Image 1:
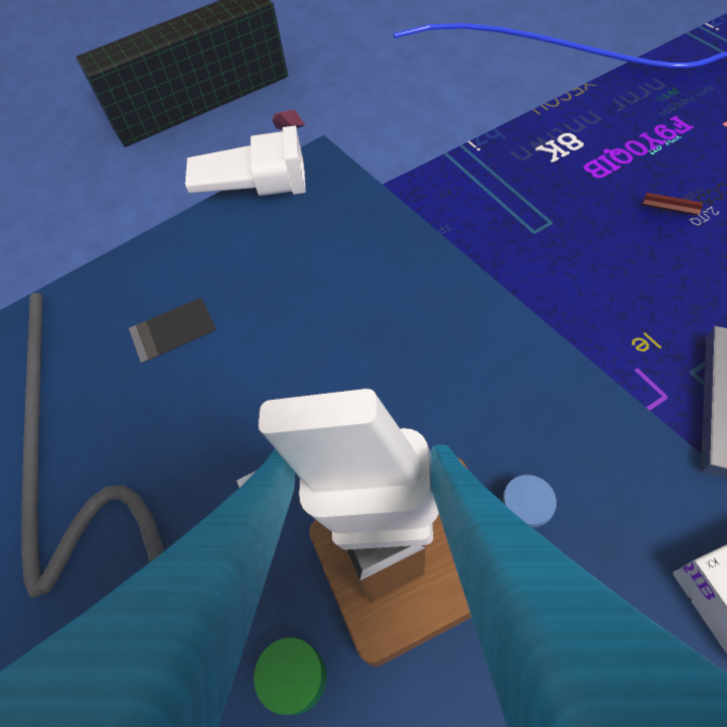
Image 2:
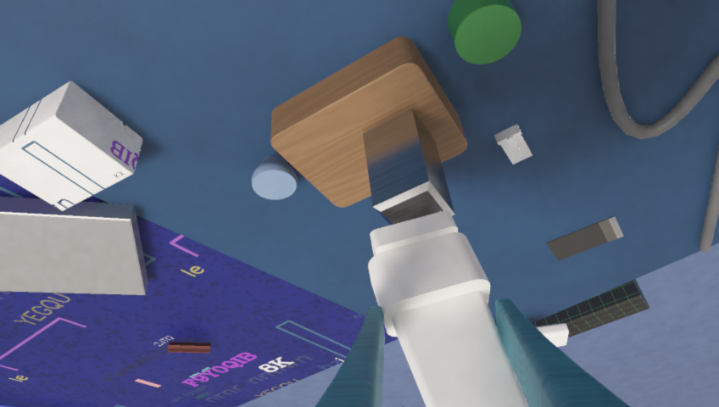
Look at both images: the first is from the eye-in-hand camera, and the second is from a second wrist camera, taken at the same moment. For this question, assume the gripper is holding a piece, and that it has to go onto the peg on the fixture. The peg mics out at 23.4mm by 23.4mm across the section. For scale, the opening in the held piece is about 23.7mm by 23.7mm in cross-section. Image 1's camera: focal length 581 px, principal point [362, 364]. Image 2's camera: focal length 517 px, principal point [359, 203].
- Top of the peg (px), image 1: [377, 529]
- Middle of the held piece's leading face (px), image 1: [384, 499]
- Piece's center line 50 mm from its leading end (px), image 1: [342, 445]
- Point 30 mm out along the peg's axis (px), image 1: [370, 500]
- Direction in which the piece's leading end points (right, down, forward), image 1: [0.24, 0.47, 0.85]
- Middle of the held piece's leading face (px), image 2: [411, 245]
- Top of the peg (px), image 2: [415, 214]
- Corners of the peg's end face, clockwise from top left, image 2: [380, 211], [427, 190], [449, 217], [404, 236]
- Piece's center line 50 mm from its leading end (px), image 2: [460, 365]
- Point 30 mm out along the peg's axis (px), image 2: [429, 282]
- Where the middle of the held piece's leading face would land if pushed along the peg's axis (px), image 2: [408, 227]
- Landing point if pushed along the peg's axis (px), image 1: [385, 508]
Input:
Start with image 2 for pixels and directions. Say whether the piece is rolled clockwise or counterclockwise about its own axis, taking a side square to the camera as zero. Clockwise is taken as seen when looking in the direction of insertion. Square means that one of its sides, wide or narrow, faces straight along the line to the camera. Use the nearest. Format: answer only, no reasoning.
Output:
Clockwise
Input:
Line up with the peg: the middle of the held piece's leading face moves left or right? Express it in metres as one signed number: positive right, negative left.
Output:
0.0036
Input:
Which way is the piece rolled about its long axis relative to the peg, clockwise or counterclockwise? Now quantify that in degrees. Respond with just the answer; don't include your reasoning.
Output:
Clockwise, 25°
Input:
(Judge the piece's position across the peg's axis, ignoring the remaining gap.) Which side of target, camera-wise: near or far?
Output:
Far.
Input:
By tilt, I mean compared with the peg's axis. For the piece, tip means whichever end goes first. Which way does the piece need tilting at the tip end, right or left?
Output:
Right
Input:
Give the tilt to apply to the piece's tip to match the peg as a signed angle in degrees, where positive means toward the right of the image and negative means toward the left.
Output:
+9°
